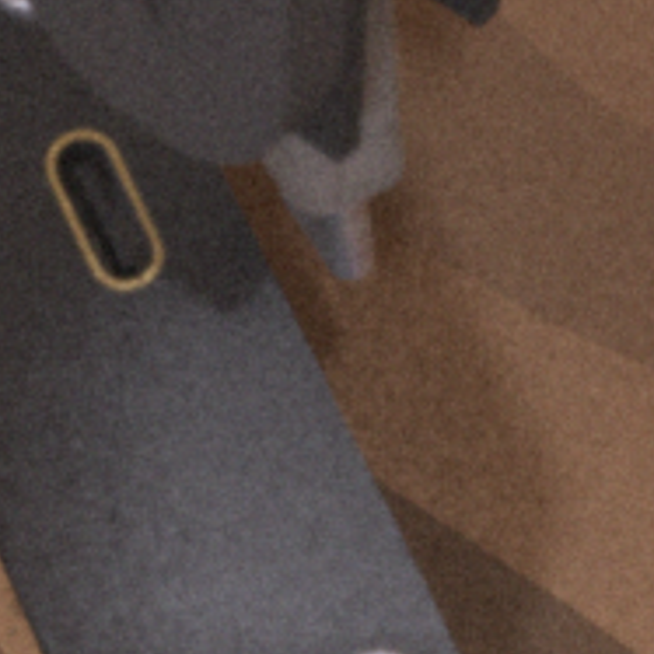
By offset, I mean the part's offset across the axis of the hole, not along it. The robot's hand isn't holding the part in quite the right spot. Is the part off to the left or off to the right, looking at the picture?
It's off to the right.

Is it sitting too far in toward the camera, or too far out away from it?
Too far in toward the camera

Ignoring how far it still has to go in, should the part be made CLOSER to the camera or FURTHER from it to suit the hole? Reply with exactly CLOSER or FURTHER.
FURTHER

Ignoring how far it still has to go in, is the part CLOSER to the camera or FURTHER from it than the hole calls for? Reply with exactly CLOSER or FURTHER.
CLOSER

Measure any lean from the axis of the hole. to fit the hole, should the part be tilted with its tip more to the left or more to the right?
left

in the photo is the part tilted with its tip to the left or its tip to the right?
right

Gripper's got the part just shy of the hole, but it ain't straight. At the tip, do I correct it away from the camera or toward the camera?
Away

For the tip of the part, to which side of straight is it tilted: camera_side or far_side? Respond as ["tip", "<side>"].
["tip", "camera_side"]

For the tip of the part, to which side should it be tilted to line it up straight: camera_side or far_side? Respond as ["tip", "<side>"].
["tip", "far_side"]
